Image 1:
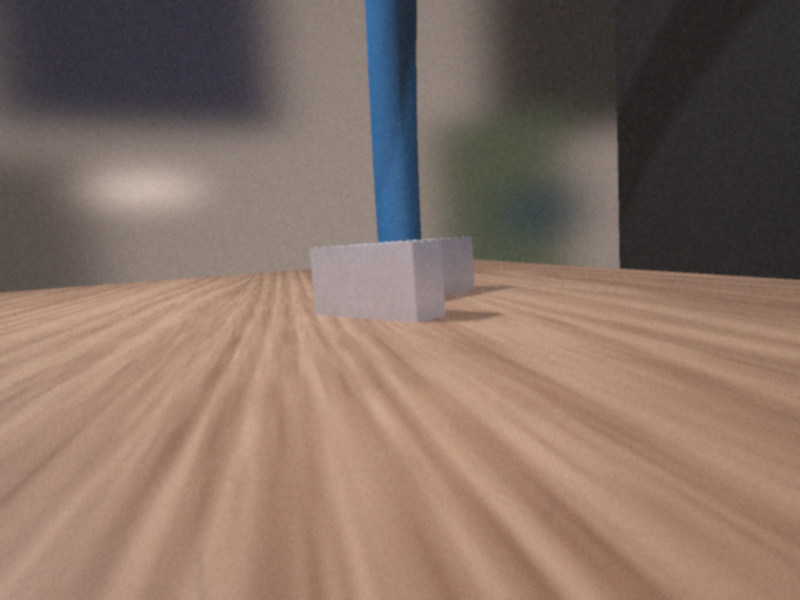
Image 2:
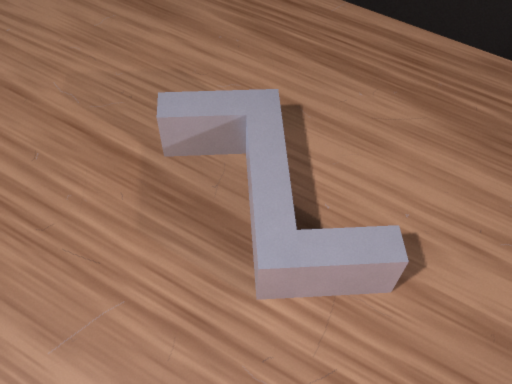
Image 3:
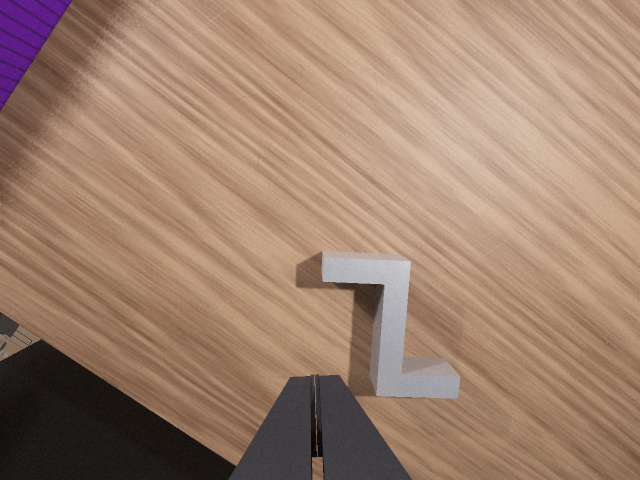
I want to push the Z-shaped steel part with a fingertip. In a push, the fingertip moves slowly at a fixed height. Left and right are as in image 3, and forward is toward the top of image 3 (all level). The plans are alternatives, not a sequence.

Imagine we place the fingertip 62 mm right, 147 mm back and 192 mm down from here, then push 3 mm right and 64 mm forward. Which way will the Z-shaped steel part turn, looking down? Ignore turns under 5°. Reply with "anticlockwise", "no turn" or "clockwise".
no turn

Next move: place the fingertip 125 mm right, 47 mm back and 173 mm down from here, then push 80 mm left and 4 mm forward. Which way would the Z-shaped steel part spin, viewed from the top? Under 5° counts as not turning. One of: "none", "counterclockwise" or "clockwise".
none

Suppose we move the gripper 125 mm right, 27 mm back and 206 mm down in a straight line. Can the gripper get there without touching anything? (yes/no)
no

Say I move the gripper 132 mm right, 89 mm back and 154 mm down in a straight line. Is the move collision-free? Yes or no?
Yes
